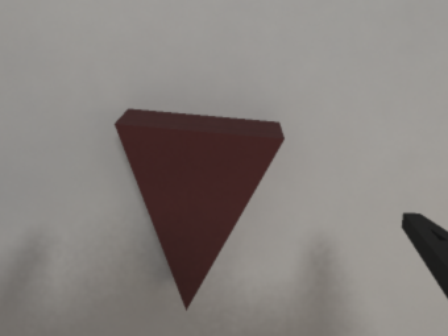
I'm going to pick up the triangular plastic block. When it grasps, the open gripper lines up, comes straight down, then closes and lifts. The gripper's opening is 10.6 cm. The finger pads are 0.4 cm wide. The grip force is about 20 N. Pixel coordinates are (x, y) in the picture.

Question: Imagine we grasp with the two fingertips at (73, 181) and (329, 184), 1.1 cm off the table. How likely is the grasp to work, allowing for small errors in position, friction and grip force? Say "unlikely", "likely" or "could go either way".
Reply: likely
